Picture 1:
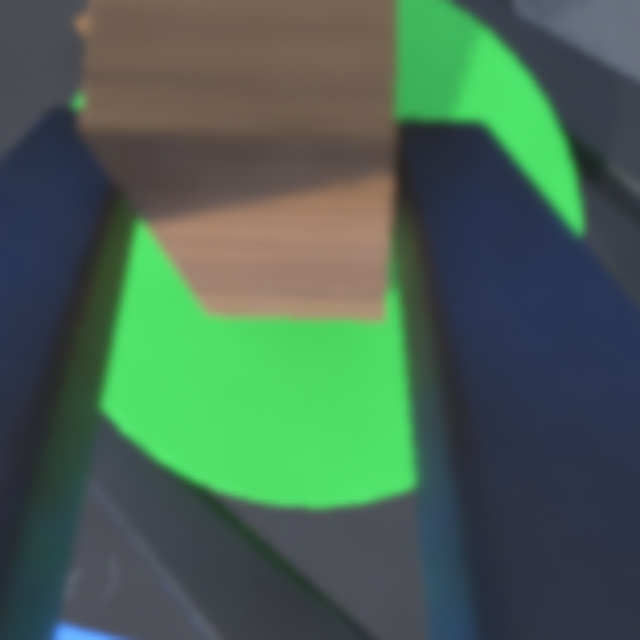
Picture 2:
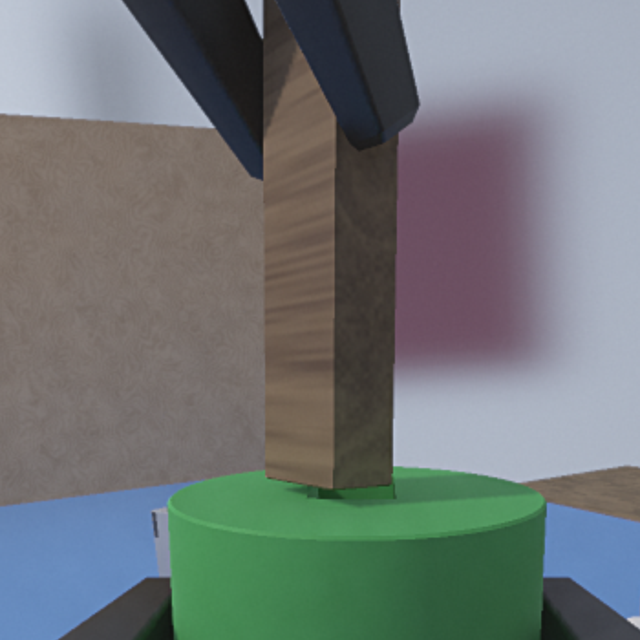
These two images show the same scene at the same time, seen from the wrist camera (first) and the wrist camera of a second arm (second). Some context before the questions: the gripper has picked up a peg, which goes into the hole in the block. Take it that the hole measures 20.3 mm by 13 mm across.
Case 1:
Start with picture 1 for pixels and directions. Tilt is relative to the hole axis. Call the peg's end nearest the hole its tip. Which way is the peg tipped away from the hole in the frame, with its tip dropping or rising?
dropping
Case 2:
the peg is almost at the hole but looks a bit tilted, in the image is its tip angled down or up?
its tip is angled down.
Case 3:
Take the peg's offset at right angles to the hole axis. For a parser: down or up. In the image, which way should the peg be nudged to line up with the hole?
up
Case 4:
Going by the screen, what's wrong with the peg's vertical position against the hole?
It's low
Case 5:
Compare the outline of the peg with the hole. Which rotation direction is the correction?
Clockwise
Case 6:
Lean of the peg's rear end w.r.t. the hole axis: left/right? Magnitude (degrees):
Left, 2 deg
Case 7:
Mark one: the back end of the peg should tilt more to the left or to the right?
right
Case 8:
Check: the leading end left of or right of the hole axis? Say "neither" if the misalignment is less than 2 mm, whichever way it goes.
Right
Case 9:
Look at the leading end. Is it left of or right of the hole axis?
Right
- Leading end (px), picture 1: (297, 267)
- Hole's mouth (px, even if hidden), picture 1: (271, 196)
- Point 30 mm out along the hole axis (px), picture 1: (263, 141)
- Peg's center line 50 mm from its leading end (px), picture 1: (268, 154)
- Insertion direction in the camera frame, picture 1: [0.02, 0.28, 0.96]
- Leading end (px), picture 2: (326, 482)
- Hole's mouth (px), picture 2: (353, 486)
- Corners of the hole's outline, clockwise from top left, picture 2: (318, 476), (393, 476), (395, 499), (306, 498)
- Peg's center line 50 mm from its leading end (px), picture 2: (328, 128)
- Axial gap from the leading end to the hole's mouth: 2 mm
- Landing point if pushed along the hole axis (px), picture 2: (326, 494)
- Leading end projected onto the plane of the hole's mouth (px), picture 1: (297, 269)
